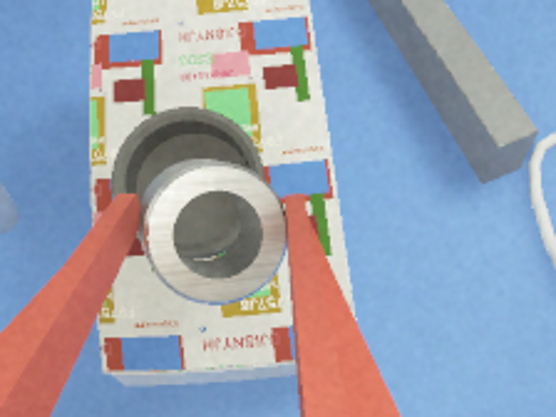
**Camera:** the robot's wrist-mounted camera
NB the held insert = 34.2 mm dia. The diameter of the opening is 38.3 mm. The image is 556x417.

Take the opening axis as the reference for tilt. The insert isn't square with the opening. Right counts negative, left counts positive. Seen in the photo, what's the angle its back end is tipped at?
-17°
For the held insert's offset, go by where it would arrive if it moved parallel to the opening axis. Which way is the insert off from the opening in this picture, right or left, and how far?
Right, 7 mm
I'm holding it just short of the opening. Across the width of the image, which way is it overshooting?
To the right.
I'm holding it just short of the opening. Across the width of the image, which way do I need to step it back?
To the left.
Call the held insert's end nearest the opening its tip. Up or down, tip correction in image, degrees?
Down 14°
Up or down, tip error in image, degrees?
Up 14°
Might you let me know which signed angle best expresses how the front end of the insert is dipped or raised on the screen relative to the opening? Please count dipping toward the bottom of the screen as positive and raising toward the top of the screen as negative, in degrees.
-14°
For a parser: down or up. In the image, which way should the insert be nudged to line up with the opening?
up
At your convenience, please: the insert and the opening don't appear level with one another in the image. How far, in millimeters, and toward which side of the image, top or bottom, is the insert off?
Toward the bottom, 14 mm
